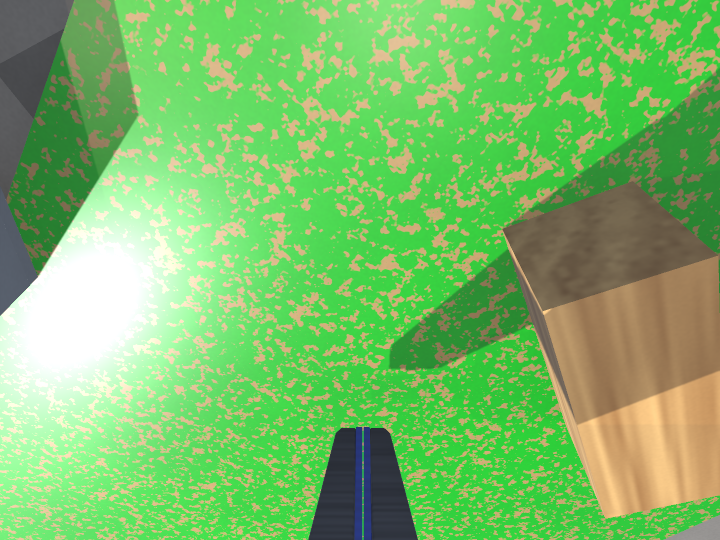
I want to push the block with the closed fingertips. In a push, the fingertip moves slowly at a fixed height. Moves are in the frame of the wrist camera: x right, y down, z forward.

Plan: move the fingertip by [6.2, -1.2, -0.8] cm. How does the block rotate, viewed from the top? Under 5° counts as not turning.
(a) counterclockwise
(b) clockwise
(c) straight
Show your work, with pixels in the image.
The push goes from [362, 436] to [636, 397].
In the image, it goes mostly right.
The center of mass is at [617, 367]. Projected to the push's height, it's at [620, 371].
The push's line passes below the center of mass.
Pushing right, below the center of mass, turns it counterclockwise.
Answer: a
